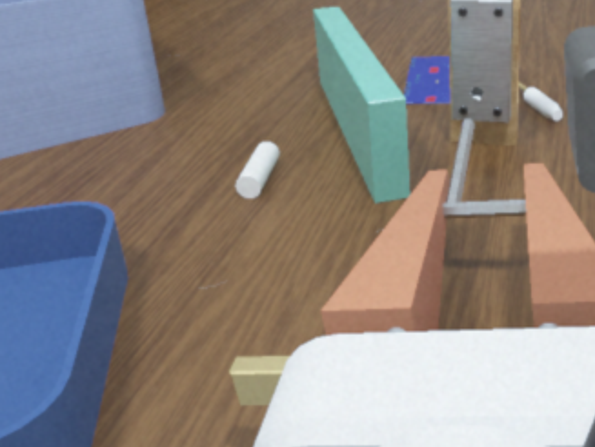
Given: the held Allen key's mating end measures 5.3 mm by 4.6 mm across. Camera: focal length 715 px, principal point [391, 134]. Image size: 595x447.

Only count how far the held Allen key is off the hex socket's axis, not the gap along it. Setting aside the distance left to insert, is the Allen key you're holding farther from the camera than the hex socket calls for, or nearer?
Farther

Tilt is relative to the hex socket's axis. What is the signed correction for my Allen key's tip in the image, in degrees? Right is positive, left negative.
4°

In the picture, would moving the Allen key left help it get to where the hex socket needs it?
Yes

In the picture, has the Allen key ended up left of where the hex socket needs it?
No

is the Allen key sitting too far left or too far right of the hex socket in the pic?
too far right
